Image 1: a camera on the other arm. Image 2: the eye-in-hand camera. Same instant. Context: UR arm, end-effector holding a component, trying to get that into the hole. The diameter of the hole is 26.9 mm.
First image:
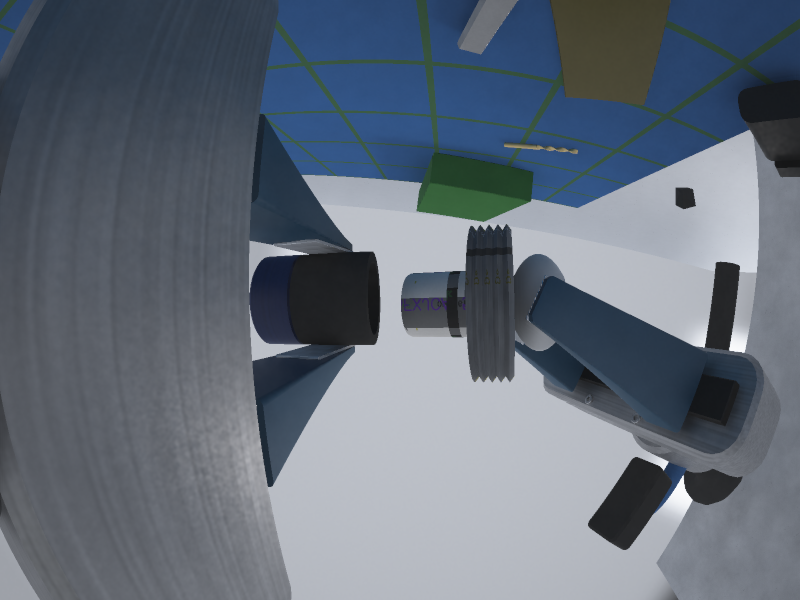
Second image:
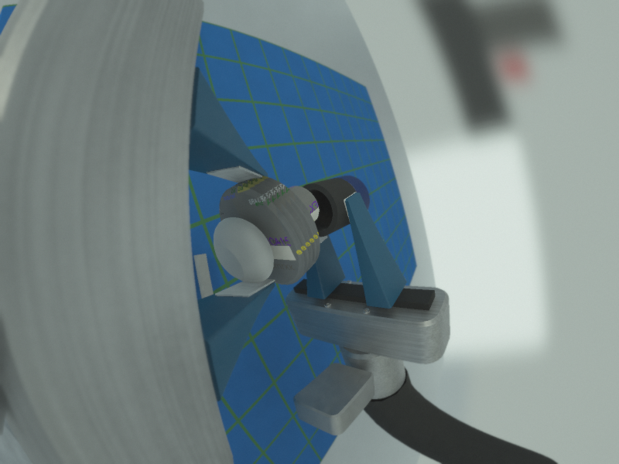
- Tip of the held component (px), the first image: [410, 305]
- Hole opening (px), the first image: [374, 298]
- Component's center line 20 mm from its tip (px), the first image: [462, 304]
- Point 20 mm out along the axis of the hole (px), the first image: [429, 296]
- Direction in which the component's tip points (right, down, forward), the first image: [-0.95, 0.02, 0.33]
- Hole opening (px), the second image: [314, 210]
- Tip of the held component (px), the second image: [302, 204]
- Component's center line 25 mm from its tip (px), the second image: [273, 226]
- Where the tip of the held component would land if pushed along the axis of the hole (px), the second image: [316, 199]
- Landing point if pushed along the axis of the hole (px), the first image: [376, 305]

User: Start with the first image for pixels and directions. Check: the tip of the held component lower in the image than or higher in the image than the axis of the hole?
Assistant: Lower

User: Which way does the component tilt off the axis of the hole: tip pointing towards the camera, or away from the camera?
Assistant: Away

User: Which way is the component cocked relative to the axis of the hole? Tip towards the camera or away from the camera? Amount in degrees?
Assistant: 15° away

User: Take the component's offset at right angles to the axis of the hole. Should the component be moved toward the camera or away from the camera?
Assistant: toward the camera
